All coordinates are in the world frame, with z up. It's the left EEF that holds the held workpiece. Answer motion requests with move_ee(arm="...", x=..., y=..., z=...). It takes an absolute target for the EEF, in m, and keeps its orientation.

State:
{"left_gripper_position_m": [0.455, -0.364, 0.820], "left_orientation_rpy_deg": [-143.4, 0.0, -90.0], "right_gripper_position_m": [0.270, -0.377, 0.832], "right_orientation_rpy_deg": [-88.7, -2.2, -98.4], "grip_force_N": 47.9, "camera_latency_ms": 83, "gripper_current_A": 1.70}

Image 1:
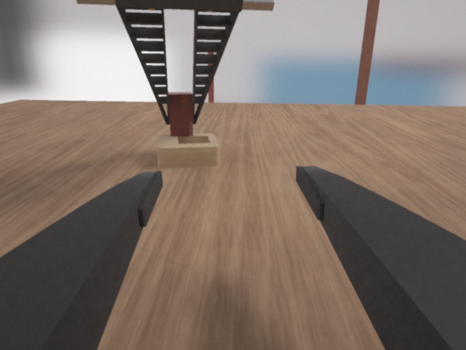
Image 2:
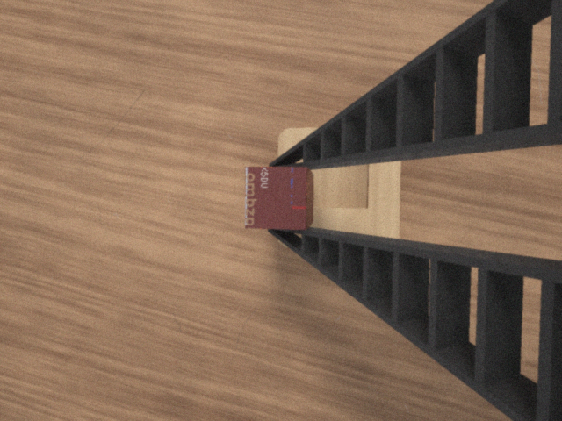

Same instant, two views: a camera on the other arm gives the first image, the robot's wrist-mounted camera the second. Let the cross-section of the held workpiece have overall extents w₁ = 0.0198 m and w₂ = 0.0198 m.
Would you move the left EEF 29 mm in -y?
move_ee(arm="left", x=0.455, y=-0.393, z=0.820)
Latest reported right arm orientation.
[-88.7, -2.2, -98.4]
